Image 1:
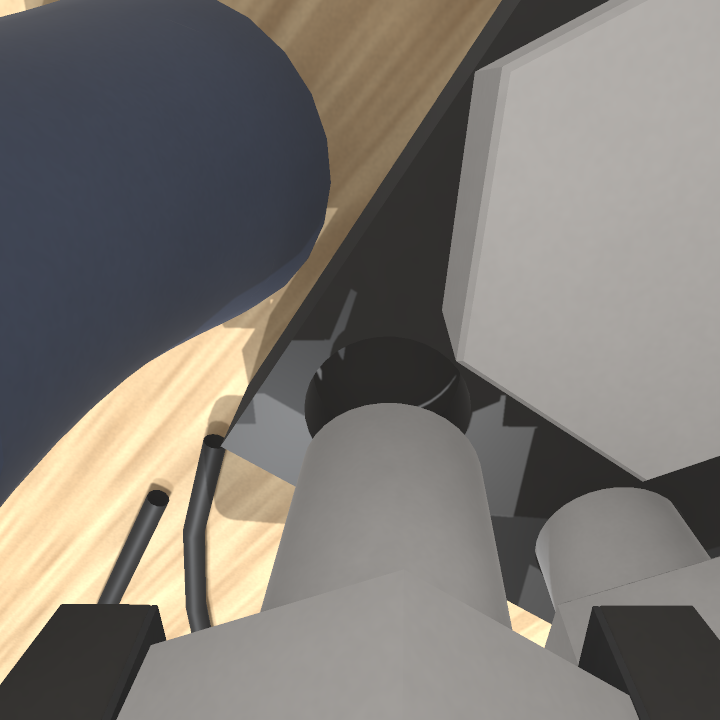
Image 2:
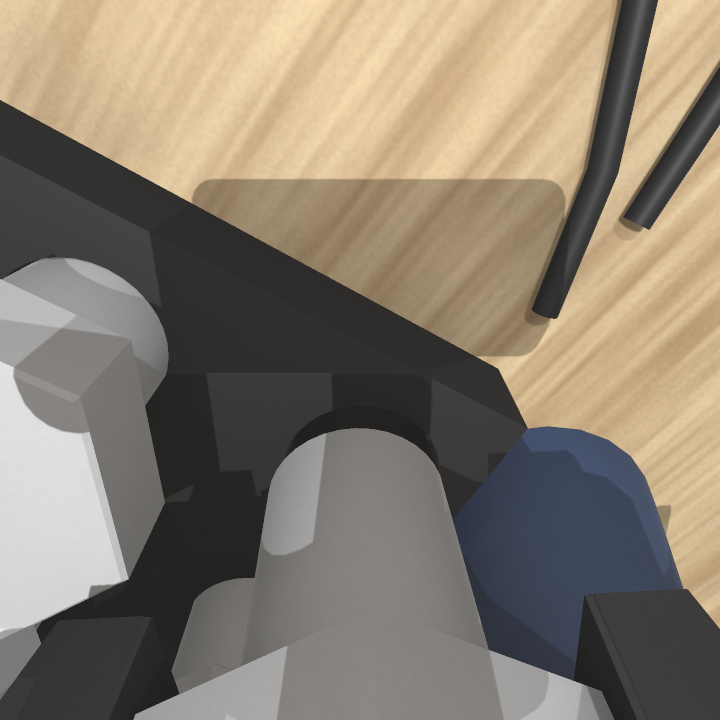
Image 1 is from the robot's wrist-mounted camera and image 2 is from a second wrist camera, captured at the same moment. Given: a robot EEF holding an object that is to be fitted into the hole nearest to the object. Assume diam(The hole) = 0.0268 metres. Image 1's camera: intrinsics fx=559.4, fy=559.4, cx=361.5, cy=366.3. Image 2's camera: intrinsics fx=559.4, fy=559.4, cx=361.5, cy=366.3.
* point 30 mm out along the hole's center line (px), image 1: (389, 550)
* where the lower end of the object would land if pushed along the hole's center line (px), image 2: (357, 454)
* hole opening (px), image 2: (361, 473)
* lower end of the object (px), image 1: (390, 480)
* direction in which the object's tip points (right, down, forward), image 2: [-0.05, -0.44, 0.90]
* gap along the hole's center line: 12.3 mm
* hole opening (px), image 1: (387, 412)
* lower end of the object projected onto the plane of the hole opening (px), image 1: (389, 434)
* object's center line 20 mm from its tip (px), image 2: (362, 616)

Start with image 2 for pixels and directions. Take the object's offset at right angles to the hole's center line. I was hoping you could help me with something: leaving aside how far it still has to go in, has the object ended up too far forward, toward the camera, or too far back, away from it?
forward

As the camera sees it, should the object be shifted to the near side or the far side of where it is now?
the far side
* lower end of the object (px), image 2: (356, 502)
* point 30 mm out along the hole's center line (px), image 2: (362, 623)
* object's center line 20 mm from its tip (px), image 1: (385, 591)

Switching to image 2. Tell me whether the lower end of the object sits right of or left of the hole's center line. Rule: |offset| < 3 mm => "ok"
ok

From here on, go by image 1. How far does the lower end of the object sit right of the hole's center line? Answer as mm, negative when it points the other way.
+0.3

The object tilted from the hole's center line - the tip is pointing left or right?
right
